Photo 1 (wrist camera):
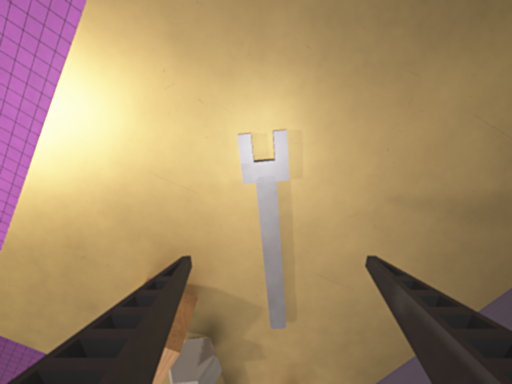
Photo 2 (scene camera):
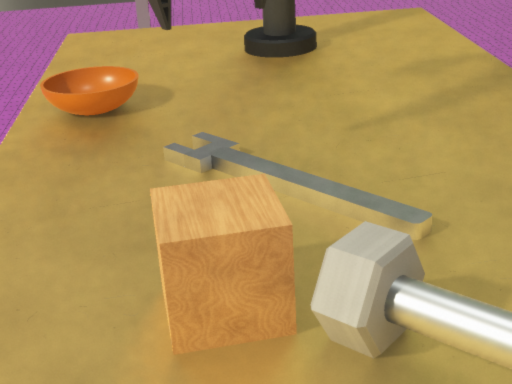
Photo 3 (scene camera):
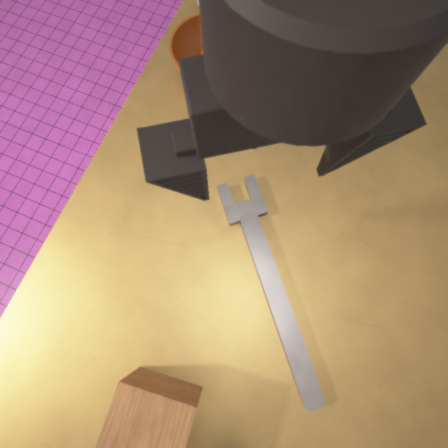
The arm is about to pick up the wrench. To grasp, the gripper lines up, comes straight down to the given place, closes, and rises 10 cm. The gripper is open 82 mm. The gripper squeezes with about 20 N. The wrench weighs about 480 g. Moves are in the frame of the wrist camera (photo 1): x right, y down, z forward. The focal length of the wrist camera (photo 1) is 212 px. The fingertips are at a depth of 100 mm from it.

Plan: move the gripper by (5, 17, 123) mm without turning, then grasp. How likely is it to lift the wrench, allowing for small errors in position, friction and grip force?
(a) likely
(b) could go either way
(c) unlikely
a

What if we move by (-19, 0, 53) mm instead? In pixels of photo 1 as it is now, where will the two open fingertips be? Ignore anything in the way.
(188, 237) and (301, 236)

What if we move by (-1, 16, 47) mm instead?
(210, 261) and (328, 261)
